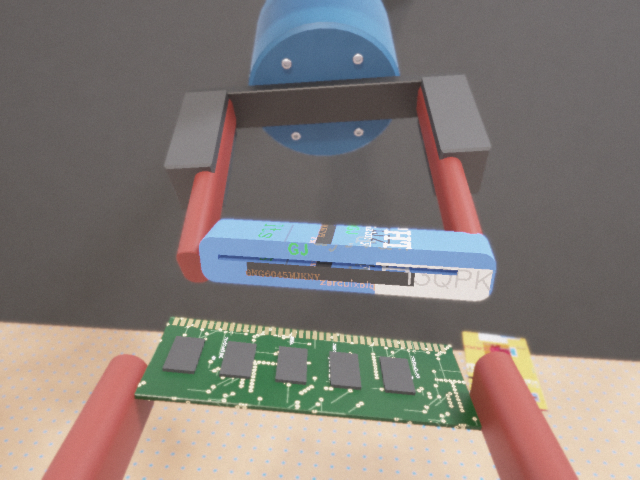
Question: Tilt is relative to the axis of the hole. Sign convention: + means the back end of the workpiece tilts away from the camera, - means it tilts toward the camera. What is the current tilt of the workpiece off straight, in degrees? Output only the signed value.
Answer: -2

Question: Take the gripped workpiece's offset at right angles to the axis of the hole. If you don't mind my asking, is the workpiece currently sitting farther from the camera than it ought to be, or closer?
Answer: farther

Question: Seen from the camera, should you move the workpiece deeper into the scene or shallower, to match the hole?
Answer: Shallower

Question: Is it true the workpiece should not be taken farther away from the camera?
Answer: Yes

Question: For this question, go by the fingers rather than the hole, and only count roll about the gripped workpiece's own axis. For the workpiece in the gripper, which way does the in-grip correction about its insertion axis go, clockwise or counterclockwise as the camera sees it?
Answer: counterclockwise

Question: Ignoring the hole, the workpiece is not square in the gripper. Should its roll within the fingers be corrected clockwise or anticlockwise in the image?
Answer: Anticlockwise

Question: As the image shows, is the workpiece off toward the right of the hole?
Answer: No

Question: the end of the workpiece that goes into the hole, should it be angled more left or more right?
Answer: right

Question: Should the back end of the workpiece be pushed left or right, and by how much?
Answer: Left, 9°

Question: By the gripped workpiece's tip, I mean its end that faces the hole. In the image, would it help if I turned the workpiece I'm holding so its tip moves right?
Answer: Yes

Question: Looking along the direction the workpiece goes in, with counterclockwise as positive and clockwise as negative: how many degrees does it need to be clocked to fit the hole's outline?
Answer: 8°
